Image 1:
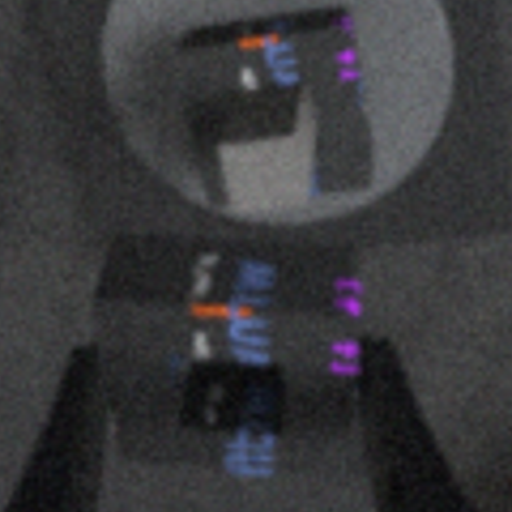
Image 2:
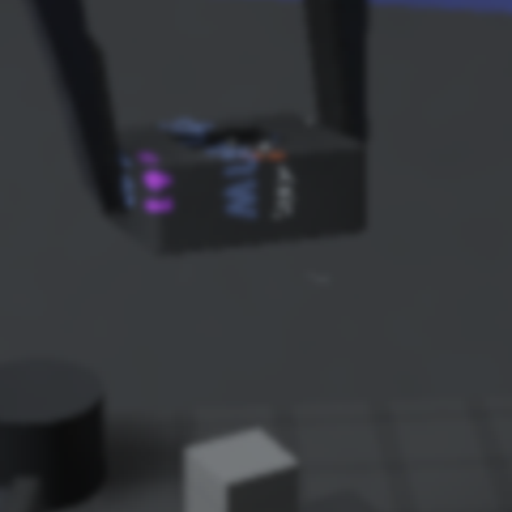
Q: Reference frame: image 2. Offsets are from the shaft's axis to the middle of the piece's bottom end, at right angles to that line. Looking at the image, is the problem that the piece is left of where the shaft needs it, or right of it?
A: It's left of it.

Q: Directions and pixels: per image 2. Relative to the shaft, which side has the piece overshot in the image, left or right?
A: Left

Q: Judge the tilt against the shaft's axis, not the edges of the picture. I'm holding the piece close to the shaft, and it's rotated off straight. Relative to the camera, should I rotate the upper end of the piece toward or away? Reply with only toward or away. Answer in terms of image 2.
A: toward

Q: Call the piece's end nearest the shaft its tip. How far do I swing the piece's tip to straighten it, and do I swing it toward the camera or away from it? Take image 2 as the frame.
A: 10°, away from the camera

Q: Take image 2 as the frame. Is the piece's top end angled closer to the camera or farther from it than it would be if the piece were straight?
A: It's angled farther from the camera.

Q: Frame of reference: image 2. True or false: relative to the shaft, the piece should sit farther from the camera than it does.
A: False

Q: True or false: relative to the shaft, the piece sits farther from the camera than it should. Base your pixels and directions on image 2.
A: True
